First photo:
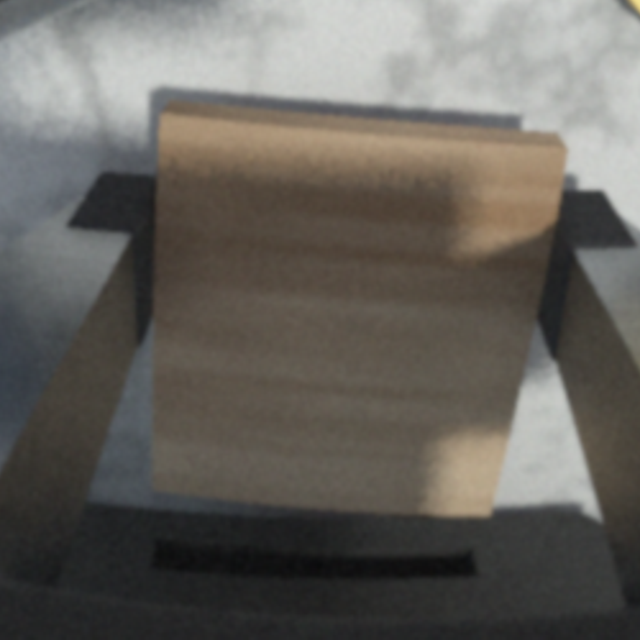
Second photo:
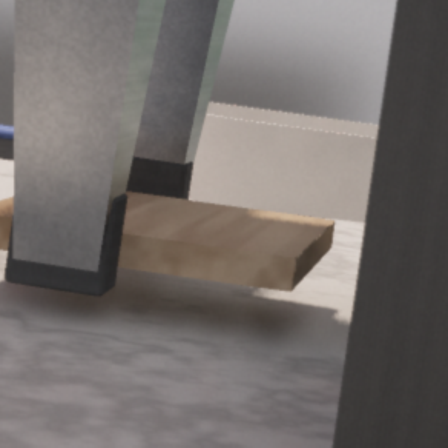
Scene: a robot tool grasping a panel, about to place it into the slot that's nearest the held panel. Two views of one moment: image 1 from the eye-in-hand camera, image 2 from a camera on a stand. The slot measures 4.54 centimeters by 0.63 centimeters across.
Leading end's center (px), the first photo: (321, 497)
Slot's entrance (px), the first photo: (315, 563)
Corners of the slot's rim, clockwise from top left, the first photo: (156, 538), (472, 546), (478, 576), (150, 568)
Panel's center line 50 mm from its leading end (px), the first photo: (362, 158)
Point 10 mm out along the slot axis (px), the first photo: (318, 515)
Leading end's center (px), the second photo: (316, 252)
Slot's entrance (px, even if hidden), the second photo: (394, 263)
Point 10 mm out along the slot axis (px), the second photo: (336, 254)
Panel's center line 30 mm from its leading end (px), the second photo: (146, 228)
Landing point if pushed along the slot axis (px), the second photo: (393, 264)
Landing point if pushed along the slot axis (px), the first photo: (317, 562)
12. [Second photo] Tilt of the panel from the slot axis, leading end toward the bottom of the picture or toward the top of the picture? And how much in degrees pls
Up, 1°
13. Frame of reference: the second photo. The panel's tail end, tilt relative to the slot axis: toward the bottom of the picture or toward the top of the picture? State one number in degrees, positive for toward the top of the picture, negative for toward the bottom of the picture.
-1
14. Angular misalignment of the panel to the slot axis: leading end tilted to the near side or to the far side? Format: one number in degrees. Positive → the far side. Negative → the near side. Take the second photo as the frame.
-3
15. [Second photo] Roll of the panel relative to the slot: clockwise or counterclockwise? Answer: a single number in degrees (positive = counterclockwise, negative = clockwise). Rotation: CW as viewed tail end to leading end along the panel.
-2
